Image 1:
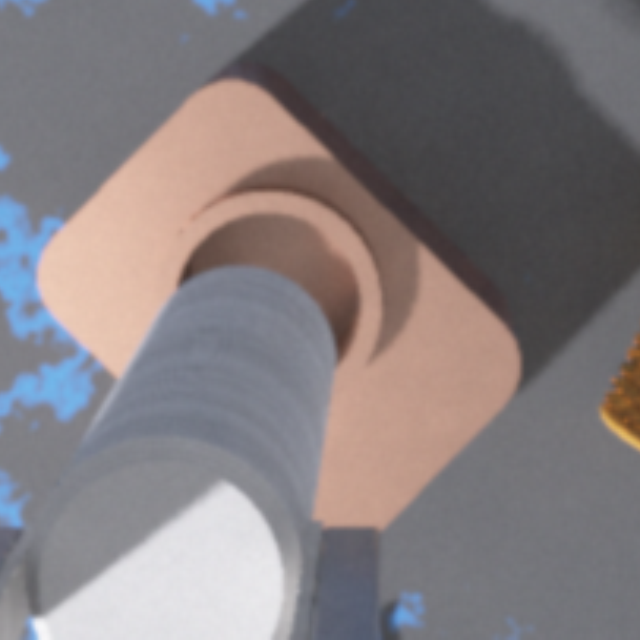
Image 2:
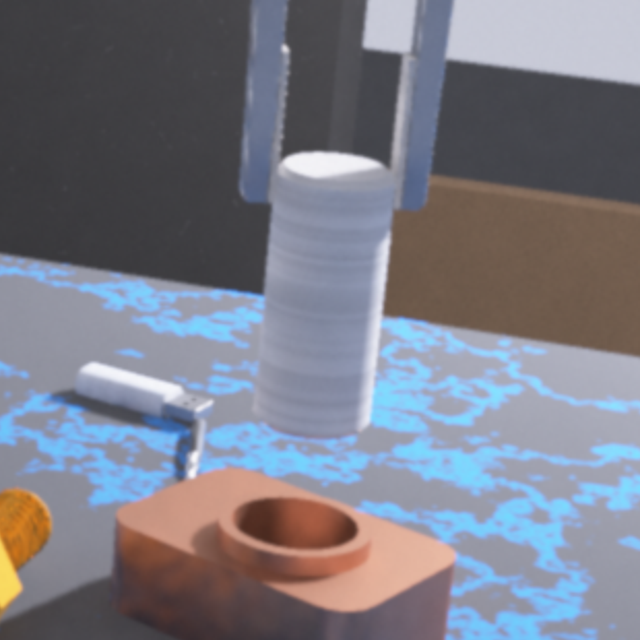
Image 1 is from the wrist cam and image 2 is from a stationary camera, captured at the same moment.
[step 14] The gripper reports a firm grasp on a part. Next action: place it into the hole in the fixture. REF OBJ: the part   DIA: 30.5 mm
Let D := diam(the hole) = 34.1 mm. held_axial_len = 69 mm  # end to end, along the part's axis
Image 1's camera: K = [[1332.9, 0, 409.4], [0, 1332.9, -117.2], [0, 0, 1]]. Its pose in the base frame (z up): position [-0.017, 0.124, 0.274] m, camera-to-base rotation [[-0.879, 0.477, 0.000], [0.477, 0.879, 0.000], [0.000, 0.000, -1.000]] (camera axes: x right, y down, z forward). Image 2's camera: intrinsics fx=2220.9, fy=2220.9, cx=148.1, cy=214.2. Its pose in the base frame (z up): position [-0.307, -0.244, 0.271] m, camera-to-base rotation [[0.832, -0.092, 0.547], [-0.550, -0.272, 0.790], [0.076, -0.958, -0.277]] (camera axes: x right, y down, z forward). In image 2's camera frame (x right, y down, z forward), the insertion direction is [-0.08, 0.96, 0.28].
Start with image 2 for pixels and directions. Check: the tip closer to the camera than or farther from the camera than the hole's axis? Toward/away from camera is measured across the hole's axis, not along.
closer

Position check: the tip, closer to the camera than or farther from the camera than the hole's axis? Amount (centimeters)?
closer, 0.09 cm

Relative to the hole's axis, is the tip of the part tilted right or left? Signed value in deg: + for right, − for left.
0

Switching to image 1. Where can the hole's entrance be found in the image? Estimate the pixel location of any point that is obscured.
(267, 305)

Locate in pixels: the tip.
(241, 357)

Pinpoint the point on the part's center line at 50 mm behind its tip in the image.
(190, 502)

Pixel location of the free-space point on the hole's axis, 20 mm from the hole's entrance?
(255, 343)

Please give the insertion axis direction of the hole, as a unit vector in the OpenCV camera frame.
[0.00, 0.00, 1.00]

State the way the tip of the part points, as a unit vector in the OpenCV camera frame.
[0.00, 0.00, 1.00]

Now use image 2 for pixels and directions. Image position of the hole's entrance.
(295, 522)

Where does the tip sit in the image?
(310, 421)

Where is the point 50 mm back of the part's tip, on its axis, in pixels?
(329, 239)

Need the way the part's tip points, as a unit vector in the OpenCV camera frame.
[-0.08, 0.96, 0.28]

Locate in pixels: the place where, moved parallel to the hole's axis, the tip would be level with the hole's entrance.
(299, 524)

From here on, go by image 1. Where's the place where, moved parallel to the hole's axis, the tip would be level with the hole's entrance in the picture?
(262, 299)
